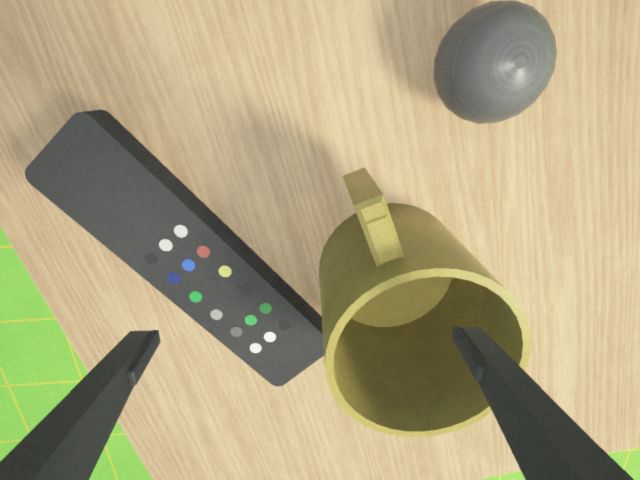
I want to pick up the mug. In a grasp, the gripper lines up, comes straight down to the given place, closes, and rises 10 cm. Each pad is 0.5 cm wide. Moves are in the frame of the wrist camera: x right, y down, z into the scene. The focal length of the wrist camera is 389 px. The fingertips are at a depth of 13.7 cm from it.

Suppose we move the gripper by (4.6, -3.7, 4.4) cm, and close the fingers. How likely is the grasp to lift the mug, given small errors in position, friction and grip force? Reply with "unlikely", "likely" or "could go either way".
likely
